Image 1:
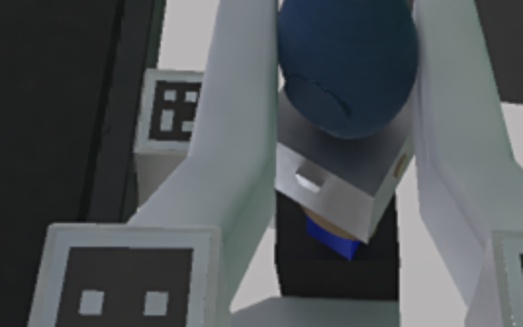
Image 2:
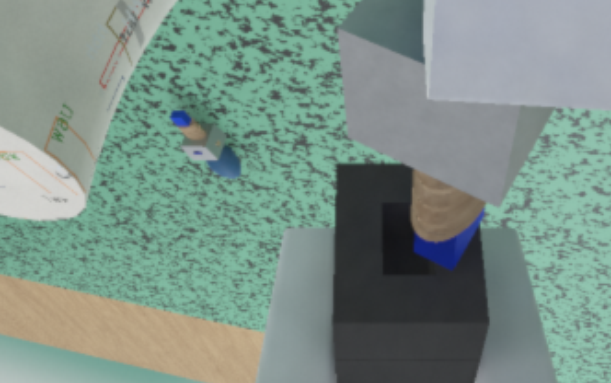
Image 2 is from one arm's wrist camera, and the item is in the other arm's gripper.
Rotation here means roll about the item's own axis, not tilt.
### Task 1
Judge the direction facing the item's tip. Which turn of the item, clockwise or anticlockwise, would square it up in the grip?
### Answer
clockwise

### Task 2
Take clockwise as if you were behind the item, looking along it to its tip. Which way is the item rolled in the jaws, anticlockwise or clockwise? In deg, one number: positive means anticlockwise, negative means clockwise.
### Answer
-30

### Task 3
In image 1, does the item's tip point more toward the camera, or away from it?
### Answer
away
